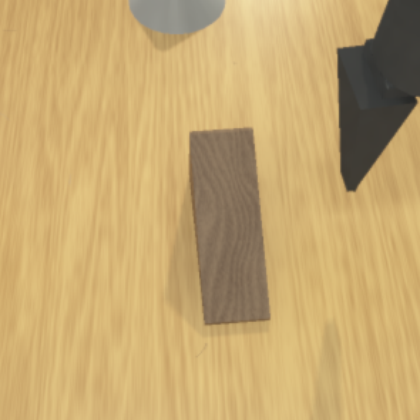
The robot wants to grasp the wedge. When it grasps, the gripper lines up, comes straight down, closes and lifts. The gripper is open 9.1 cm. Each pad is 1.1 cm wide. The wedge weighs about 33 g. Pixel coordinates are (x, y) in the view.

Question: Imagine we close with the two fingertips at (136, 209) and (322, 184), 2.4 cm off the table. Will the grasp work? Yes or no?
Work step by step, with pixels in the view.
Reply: Way in: clear.
The fingers overlap it by 0.4 cm from their tips.
Width at the pads: 3.1 cm
Once gripped, the pads press on it about 5° from head-on.
Weight: about 33 g
Center of mass: (225, 208), 0.2 cm horizontally from the middle of where it's gripped
The pads can hold that.
Answer: Yes
